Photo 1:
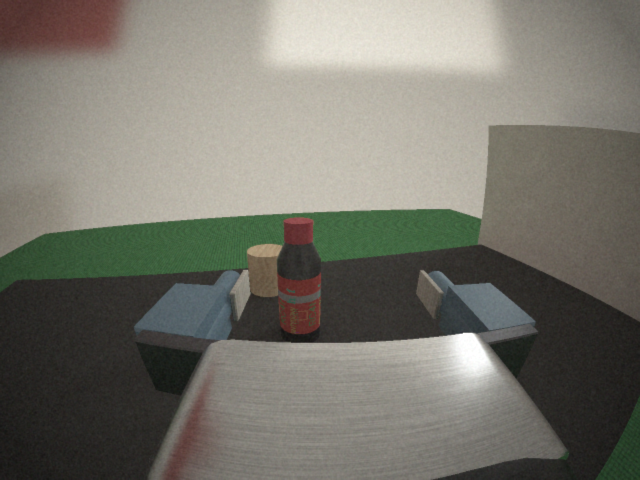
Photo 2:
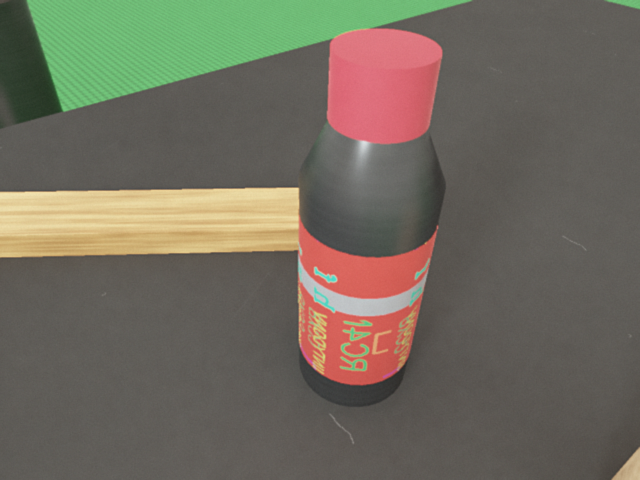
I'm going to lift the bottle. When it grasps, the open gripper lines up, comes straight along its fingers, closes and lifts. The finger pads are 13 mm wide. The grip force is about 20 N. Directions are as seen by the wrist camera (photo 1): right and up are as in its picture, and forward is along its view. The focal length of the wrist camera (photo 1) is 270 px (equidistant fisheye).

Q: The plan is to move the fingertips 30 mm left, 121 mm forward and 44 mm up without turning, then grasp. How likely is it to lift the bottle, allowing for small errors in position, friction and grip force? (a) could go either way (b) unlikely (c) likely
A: a

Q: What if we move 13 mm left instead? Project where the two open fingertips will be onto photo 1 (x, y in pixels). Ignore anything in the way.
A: [224, 281] and [393, 282]

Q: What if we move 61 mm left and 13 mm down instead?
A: [149, 299] and [296, 309]
